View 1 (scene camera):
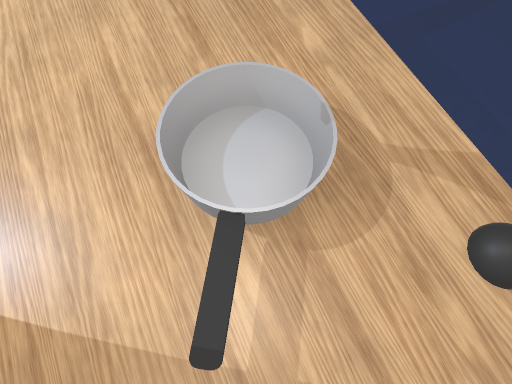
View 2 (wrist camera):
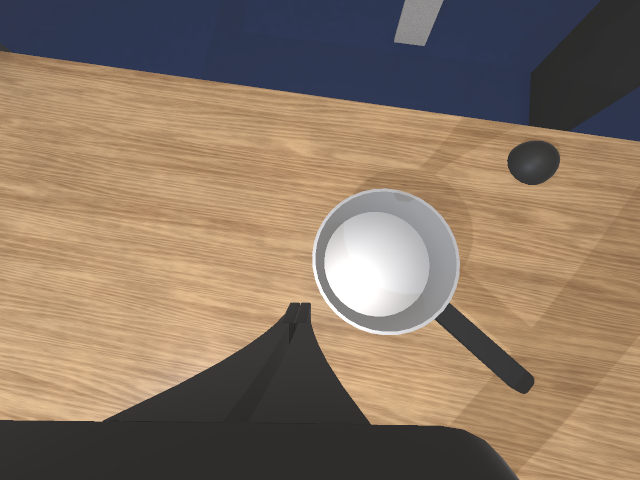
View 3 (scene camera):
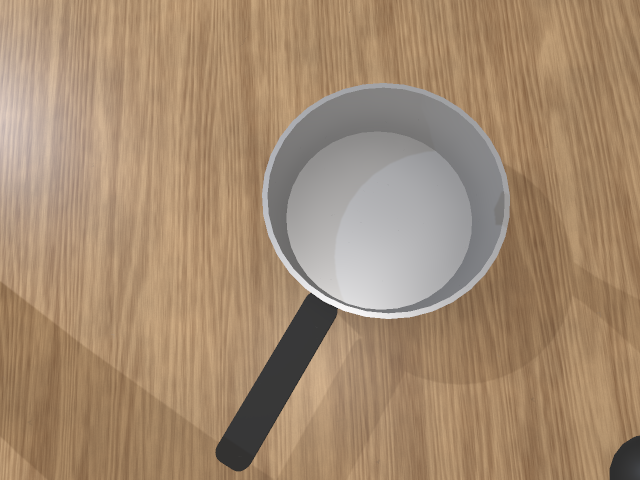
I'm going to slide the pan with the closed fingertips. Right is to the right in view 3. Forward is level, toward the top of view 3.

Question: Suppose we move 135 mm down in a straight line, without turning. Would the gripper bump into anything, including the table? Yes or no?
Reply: No
